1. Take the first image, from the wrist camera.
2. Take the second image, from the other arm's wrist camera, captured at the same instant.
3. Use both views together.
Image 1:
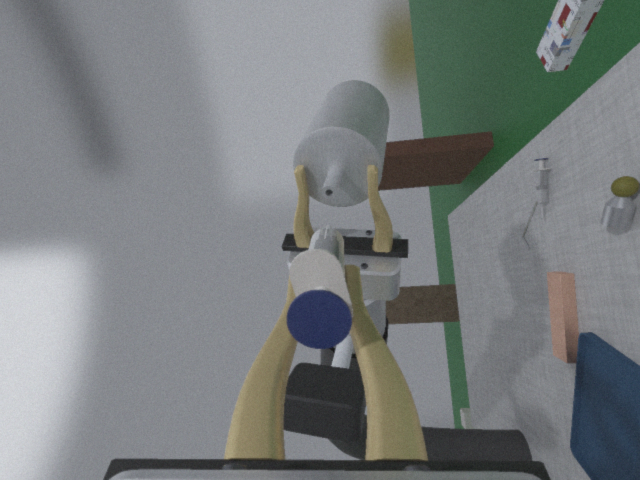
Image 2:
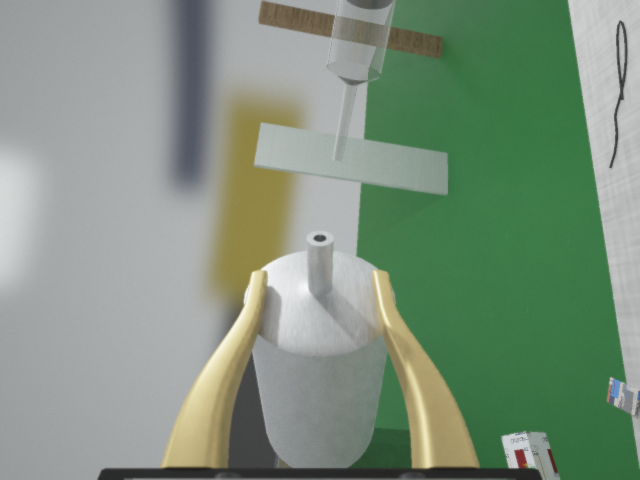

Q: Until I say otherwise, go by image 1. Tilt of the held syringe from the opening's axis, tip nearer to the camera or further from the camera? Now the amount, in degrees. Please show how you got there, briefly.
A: If it were straight, the held syringe would be seen about 41° from end-on
It's seen about 17° from end-on
Its tail end leans 41 - 17 = 24° nearer to the camera, so its tip points further from the camera
Answer: 24° further
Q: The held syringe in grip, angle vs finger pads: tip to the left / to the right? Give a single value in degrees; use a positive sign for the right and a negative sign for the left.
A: 3
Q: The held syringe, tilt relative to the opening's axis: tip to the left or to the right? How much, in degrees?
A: 2° left
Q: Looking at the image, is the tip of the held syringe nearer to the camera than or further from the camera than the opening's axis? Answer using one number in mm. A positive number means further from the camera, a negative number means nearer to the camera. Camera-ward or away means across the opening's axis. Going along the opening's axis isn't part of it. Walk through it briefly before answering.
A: Image 1: tip at (328, 227), opening at (329, 192)
Image 2: tip at (336, 161), opening at (320, 238)
Let g be the gap along the axis, d the offset away from image 1's camera, and s the offset to the right in image 1
s ≈ 5.4 mm
In image 1 it looks 16.8 mm out along the axis: 0.58 g + 0.81 d - 0.02 s = 16.8
In image 2 it looks 21.6 mm out along the axis: 0.83 g - 0.52 d - 0.18 s = 21.6
Solving: g = 27.8 mm, d = 1.0 mm
Answer: 1.0
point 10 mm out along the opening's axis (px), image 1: (325, 203)
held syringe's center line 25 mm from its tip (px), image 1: (327, 244)
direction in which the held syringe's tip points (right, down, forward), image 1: [0.06, -0.32, 0.94]
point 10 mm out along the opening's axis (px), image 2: (320, 212)
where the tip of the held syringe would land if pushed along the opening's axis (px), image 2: (334, 242)
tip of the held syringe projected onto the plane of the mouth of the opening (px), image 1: (337, 196)
